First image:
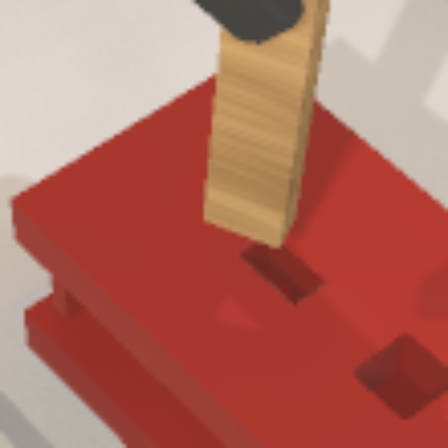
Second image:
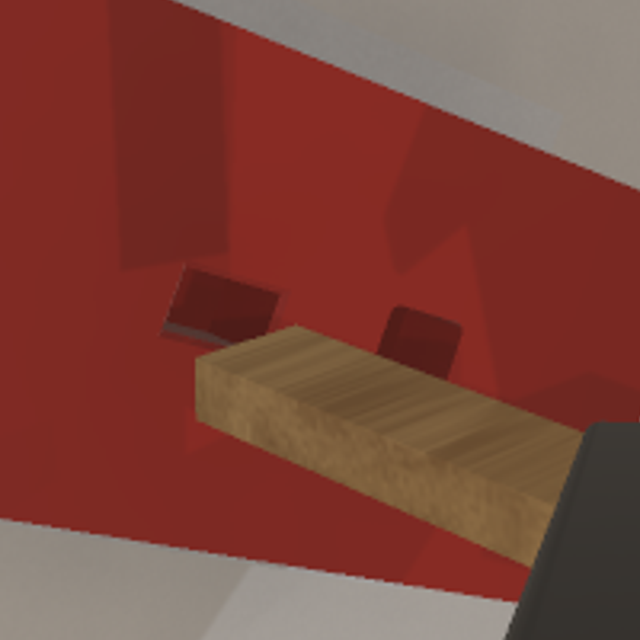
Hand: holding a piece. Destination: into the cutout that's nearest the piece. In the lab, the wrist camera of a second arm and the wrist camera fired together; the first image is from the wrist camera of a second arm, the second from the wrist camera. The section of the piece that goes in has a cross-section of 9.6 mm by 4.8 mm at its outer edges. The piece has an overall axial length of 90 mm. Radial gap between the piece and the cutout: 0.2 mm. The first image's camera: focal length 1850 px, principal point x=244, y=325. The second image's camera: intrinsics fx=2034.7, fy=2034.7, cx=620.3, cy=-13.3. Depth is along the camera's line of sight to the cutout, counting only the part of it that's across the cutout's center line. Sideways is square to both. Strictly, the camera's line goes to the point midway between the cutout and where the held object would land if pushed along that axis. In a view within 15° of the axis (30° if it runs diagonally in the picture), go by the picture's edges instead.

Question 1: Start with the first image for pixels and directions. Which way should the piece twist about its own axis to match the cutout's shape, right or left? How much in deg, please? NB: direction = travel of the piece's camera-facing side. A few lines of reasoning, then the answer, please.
Across its tip, its midline runs from x=211, y=205 to x=287, y=234
Matched to the cutout, that would run from x=222, y=193 to x=276, y=245
So it's rolled about 26° right
Answer: Left, 26 deg
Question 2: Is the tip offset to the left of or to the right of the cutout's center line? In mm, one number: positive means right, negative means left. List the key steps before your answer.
Tip at x=248, y=219, cutout at x=282, y=265
Gap along the axis ≈ 8.3 mm
Pushed straight in, it lands at x=247, y=264
Its miss has a component of 35.3 px left
Scale that way ≈ 8.38 px/mm
Offset = 35.3 / 8.38 = 4.2 mm
Answer: -4.2
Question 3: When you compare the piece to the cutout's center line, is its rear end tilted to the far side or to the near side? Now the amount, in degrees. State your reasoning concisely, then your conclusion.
If it were straight, the piece would be seen about 40° from end-on
It's seen about 38° from end-on
Its rear end leans 40 - 38 = 2° to the near side, so its tip points to the far side
Answer: Near side, 2 deg
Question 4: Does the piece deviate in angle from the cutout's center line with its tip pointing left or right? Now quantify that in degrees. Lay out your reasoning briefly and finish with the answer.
Tip at x=248, y=219
20 mm back along its center line: x=263, y=105
If it were straight, that would be at x=253, y=99
The difference has a component of 10.1 px right
At about 9.35 px/mm, that's 10.1 / 9.35 = 1.1 mm
Its rear end leans asin(1.1 / 20) = 3° that way, so its tip points left
Answer: Left, 3 deg
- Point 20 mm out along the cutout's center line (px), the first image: x=289, y=152
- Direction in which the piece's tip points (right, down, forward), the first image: [-0.08, 0.56, 0.82]
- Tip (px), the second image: x=247, y=371
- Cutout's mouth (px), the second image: x=226, y=313
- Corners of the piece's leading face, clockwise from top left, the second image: x=194, y=358, x=296, y=325, x=296, y=383, x=196, y=419
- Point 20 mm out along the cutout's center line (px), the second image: x=386, y=379
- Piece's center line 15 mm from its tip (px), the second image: x=383, y=426
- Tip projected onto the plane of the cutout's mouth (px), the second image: x=185, y=343
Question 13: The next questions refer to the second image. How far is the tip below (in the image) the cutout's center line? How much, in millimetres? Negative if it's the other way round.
3.4
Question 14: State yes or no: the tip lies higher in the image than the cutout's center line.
No
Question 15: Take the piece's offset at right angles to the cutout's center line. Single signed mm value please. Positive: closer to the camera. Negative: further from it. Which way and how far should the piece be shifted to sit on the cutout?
-2.5
